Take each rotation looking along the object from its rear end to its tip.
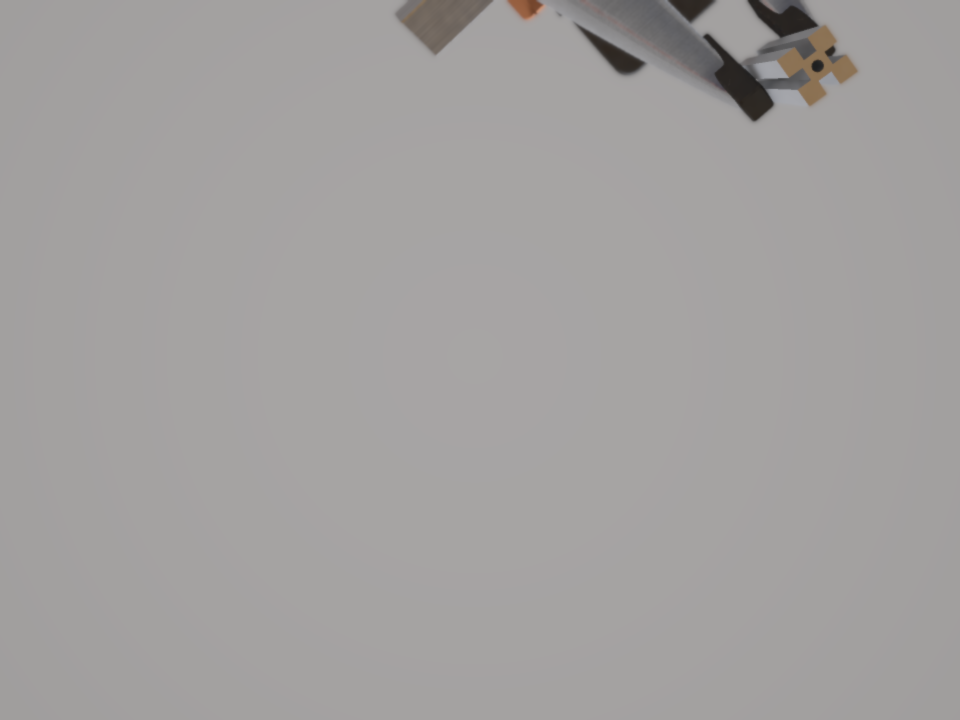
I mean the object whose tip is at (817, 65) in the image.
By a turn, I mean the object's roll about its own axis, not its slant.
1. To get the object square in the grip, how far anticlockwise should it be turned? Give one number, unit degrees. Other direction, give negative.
-5

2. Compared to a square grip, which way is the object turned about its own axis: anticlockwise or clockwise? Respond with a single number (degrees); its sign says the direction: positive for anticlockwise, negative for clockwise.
+5
